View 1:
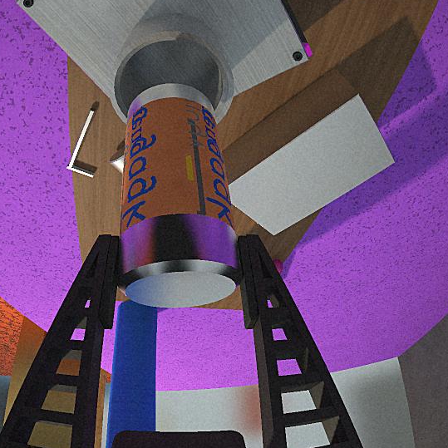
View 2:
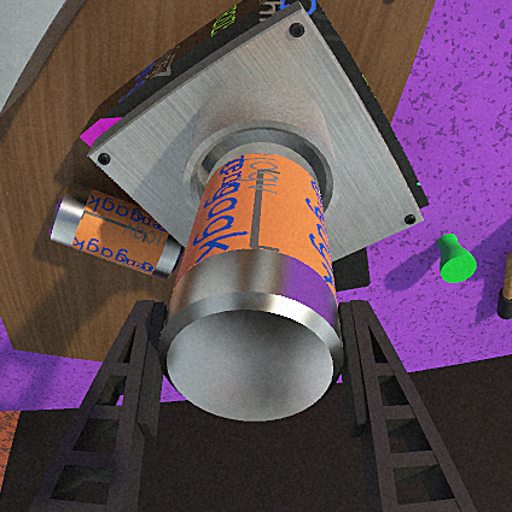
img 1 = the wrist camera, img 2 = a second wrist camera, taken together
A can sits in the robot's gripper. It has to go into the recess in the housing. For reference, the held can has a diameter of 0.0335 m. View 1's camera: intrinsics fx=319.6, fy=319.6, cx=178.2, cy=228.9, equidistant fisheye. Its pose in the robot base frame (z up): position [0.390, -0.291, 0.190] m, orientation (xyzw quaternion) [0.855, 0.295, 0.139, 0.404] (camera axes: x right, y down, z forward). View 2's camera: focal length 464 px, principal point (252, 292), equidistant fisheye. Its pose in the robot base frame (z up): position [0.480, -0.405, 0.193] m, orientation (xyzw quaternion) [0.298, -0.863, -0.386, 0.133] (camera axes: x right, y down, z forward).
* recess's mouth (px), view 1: (171, 90)
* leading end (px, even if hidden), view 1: (170, 115)
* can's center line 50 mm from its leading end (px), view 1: (176, 225)
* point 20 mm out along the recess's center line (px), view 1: (170, 114)
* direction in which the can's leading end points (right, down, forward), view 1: [-0.05, -0.87, 0.50]
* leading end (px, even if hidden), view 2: (262, 192)
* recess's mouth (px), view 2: (261, 190)
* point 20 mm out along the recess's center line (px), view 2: (262, 229)
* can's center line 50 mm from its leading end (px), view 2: (254, 298)
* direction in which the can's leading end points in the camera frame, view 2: [0.05, -0.62, 0.78]
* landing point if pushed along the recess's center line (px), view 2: (262, 174)
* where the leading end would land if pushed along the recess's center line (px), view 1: (171, 103)
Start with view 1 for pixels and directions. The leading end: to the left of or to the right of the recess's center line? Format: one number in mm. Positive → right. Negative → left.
0.3
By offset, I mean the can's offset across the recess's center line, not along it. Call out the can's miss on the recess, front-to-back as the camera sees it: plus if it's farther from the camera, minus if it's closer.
+6.2 mm
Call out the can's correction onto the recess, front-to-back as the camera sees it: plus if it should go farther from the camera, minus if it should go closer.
-6.2 mm
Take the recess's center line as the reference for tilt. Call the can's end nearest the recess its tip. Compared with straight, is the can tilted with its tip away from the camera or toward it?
It's tilted with its tip toward the camera.
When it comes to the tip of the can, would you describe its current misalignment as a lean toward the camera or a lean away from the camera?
Toward
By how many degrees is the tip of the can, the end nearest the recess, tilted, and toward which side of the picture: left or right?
3° to the left
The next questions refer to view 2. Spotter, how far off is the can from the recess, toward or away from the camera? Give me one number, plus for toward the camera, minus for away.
+6.2 mm
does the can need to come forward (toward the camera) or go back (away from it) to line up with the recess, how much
back, 6.2 mm
